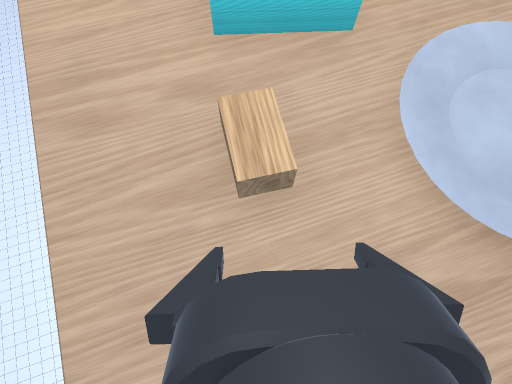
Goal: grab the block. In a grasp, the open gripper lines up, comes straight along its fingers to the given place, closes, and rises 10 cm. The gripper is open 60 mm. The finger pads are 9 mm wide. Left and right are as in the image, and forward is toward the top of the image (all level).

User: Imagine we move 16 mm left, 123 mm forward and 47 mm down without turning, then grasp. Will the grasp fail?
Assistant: Yes.

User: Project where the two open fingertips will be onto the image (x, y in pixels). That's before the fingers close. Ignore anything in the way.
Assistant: (211, 97) and (294, 95)
